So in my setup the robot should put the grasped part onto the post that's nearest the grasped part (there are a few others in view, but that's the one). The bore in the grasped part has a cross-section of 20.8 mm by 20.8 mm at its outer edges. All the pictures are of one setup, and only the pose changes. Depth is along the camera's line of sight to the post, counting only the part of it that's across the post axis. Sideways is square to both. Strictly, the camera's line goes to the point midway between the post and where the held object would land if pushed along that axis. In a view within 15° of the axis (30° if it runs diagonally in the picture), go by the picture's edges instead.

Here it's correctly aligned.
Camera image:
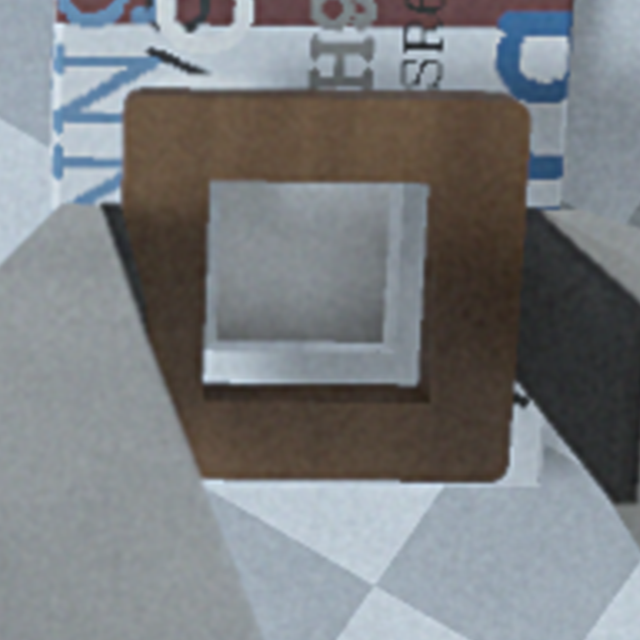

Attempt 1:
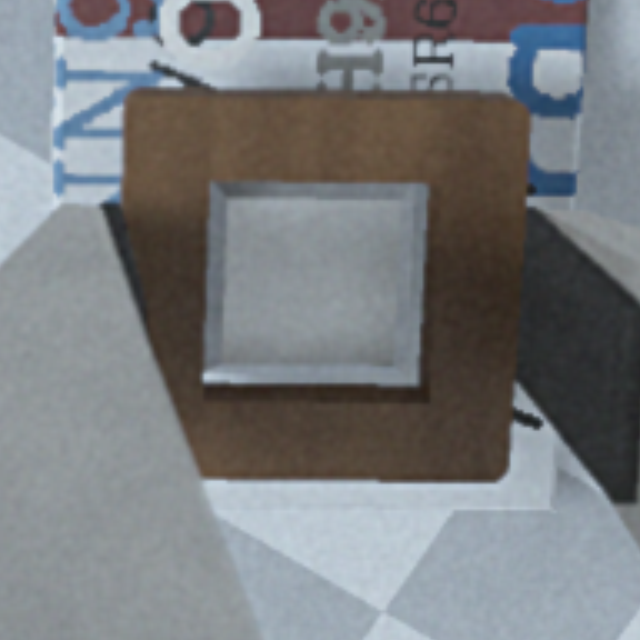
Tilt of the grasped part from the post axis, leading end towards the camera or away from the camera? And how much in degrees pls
0°
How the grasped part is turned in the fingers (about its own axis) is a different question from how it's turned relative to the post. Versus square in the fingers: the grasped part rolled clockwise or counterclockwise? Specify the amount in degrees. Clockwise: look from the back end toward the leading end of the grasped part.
0°
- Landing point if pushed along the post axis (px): (311, 276)
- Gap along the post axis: 0.2 mm

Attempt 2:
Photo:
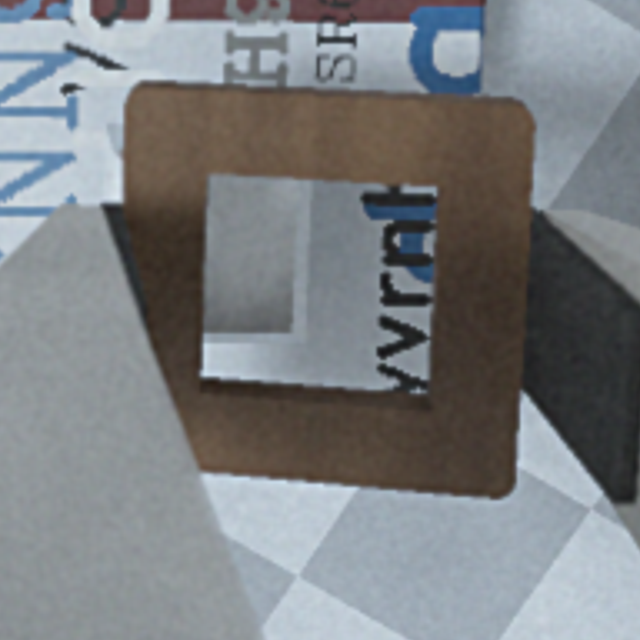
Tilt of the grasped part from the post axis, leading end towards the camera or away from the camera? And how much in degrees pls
Away, 6°
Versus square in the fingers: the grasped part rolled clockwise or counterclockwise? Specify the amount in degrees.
0°
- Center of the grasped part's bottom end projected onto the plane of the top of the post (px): (304, 256)
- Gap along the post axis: 6.2 mm

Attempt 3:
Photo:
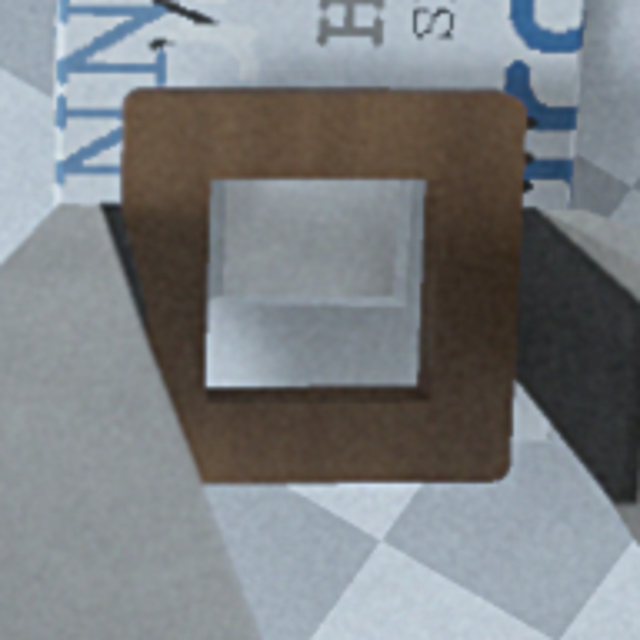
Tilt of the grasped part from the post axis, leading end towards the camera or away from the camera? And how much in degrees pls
Away, 3°
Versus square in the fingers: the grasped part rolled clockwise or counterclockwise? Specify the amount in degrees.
0°
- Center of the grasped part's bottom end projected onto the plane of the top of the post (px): (306, 269)
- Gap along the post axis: 2.1 mm

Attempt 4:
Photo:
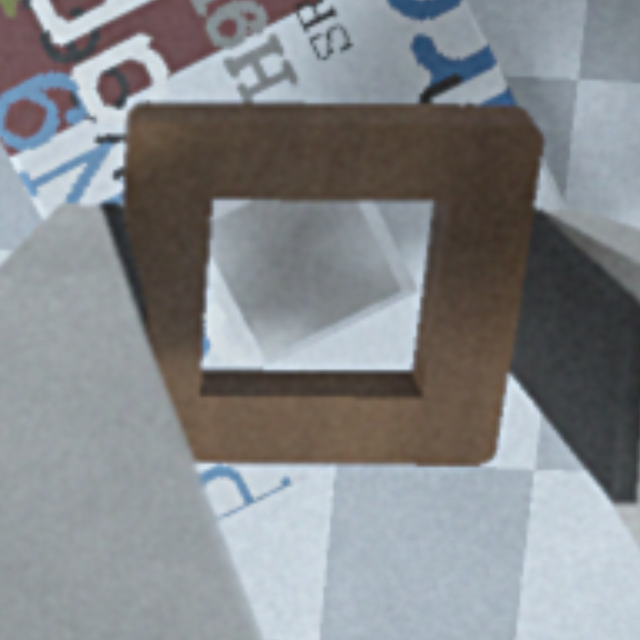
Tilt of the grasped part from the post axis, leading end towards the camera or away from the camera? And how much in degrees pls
Towards, 11°
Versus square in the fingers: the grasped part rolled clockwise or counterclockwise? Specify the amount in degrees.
0°
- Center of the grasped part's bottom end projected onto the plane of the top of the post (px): (278, 217)
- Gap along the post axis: 17.8 mm

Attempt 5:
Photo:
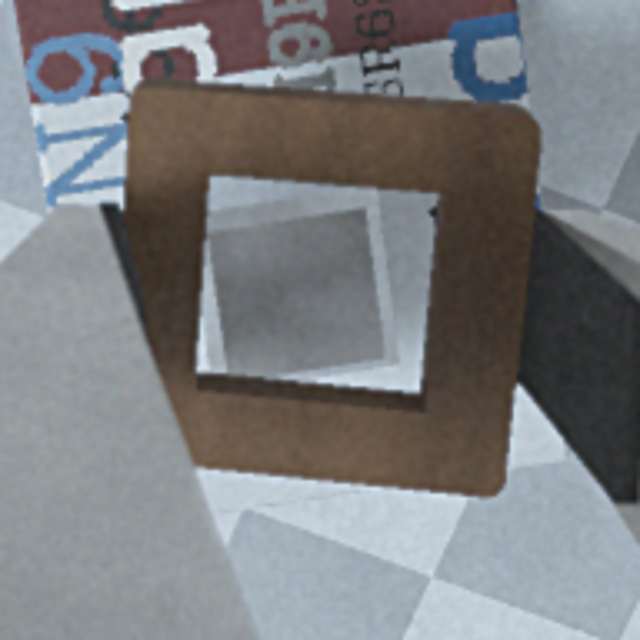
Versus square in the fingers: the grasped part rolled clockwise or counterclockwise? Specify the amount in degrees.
Clockwise, 2°
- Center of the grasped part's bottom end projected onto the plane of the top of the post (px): (292, 237)
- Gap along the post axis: 11.6 mm

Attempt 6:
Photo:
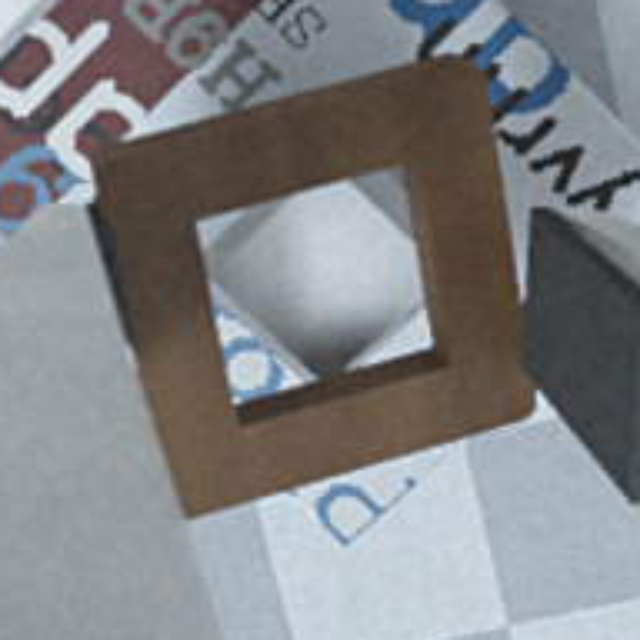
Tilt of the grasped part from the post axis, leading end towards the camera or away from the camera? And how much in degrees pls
Towards, 4°
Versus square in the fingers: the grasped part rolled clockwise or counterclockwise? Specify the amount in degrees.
Counterclockwise, 13°
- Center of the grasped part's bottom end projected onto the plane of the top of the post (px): (304, 258)
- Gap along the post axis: 4.5 mm

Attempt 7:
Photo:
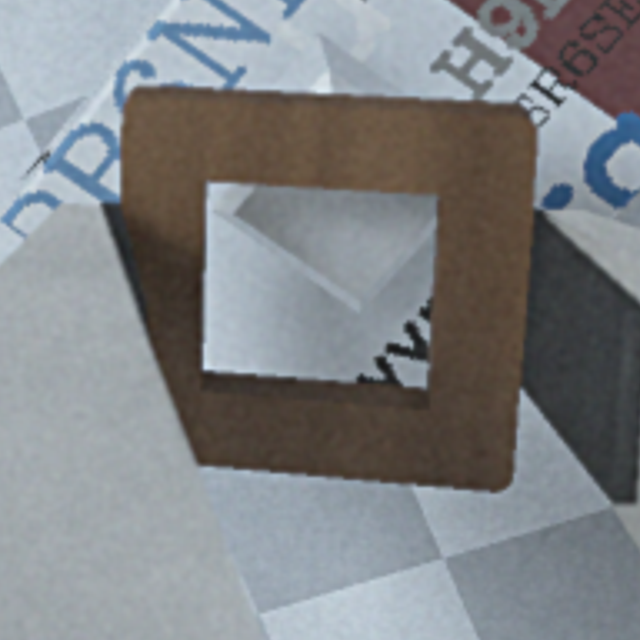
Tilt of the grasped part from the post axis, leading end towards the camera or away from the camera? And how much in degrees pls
Away, 5°
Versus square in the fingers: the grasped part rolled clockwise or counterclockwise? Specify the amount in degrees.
Counterclockwise, 1°
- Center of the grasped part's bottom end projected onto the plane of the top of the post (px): (305, 212)
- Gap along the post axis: 13.7 mm
